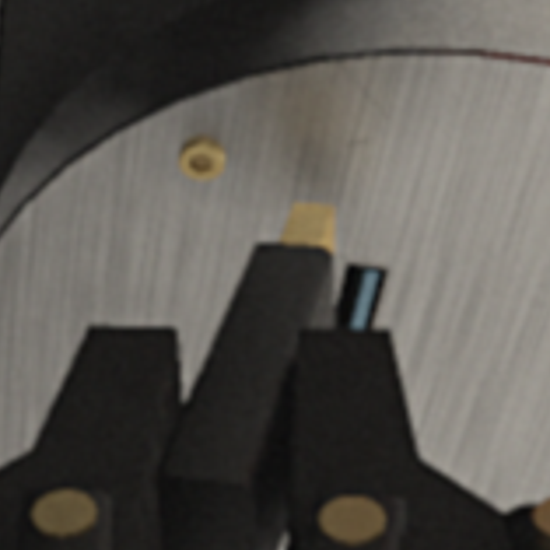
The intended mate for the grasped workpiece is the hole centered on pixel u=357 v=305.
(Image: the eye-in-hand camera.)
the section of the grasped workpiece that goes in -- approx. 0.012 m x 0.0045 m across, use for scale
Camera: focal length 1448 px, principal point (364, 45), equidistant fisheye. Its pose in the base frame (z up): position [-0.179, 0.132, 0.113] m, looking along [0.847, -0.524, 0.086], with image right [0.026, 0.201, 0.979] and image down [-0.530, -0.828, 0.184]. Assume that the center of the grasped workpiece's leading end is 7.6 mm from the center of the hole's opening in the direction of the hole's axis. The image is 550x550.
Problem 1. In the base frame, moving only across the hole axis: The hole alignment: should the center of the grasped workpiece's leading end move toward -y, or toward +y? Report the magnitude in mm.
12.7 mm -y

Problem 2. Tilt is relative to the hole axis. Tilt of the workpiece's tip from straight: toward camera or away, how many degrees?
Away, 8°

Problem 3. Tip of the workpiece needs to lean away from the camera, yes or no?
No

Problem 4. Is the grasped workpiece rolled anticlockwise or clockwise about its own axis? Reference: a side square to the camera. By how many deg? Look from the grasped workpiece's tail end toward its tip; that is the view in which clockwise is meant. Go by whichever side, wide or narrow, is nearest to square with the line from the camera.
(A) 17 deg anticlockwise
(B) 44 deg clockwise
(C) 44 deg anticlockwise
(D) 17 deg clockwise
A

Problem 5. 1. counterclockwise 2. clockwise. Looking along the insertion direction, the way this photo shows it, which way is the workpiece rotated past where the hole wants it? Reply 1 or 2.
1

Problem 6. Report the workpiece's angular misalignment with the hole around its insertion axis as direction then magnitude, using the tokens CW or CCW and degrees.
CCW 12

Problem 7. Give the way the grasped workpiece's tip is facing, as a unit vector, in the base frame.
[0.97, -0.17, 0.15]

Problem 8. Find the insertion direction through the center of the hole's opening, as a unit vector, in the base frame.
[1.00, -0.05, 0.00]

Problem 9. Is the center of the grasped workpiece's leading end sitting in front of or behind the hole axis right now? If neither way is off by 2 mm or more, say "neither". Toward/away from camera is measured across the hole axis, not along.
in front

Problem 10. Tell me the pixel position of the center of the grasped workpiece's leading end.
(314, 250)

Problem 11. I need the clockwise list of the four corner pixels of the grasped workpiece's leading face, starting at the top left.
(293, 200), (334, 204), (334, 299), (294, 295)

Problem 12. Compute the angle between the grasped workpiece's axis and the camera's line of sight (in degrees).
30

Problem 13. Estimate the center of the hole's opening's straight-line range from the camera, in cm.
17.4 cm

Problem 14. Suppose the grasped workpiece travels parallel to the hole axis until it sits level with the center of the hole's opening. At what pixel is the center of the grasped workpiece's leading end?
(317, 210)
